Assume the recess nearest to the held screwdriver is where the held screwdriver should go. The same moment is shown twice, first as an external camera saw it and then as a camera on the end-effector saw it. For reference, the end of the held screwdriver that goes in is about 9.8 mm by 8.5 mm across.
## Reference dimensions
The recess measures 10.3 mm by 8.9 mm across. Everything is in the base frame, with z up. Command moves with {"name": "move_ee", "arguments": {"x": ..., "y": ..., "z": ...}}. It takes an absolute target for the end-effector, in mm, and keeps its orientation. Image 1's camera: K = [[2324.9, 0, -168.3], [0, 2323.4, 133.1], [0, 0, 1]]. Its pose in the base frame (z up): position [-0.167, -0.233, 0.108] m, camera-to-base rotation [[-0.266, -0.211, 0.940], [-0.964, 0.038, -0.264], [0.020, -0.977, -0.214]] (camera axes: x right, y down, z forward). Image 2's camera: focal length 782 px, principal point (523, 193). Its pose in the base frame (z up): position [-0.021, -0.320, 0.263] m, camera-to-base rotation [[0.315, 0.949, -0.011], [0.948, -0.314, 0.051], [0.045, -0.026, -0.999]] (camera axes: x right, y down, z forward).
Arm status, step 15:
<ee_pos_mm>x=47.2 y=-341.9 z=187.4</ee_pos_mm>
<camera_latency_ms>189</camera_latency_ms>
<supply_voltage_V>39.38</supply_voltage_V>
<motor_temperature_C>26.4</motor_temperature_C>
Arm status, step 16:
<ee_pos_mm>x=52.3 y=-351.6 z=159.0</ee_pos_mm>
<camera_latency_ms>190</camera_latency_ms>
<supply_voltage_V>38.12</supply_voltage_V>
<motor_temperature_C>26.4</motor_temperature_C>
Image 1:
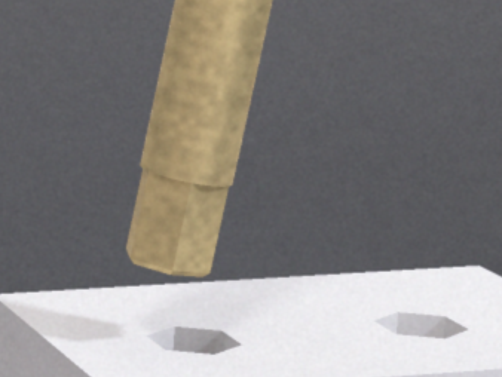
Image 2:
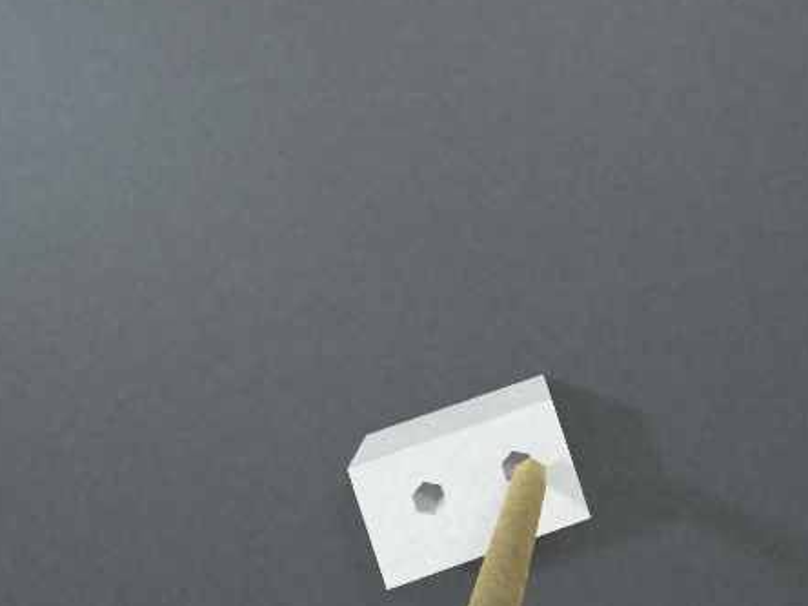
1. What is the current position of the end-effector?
x=52.3 y=-351.6 z=159.0
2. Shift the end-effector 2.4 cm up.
{"name": "move_ee", "arguments": {"x": 52.3, "y": -351.6, "z": 183.0}}
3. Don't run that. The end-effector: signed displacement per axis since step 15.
x=5.1 y=-9.7 z=-28.4
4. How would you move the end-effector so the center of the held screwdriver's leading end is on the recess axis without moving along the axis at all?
{"name": "move_ee", "arguments": {"x": 52.1, "y": -355.1, "z": 159.0}}
